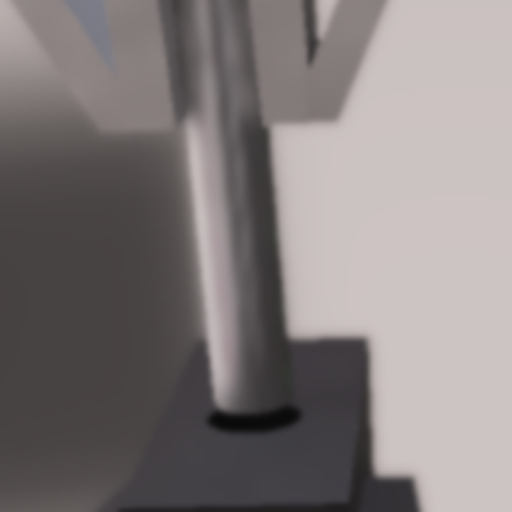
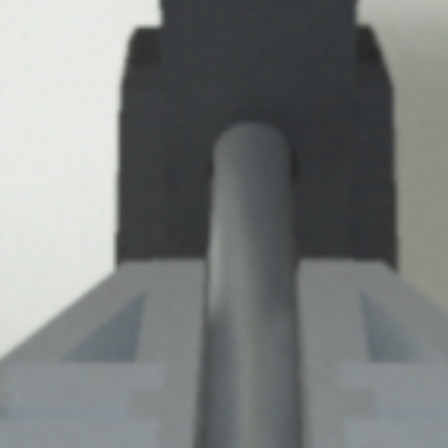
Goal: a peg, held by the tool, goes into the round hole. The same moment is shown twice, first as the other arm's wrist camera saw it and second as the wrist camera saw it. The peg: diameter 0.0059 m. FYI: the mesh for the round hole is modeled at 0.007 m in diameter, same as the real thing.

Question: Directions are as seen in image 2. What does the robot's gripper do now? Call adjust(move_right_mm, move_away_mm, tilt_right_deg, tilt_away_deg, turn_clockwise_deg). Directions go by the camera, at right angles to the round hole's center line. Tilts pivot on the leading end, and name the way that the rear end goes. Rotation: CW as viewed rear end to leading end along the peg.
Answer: adjust(0.0, 1.9, 1, -2, 0)
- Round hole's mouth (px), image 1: (254, 417)
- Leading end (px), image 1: (255, 402)
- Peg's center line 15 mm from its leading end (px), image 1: (236, 207)
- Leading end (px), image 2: (252, 152)
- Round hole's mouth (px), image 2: (253, 170)
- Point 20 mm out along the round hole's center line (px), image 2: (260, 321)
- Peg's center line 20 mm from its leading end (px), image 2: (252, 311)
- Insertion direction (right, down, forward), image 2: [-0.02, -0.50, 0.87]
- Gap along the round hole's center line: 0.5 mm
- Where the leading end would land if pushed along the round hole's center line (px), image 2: (252, 149)
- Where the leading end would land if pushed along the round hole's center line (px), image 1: (255, 408)
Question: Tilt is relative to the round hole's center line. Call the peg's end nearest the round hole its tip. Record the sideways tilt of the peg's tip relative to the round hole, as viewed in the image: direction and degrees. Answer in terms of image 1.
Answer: Right, 2°
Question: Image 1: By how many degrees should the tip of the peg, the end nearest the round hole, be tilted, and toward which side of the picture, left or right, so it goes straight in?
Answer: 2° to the left
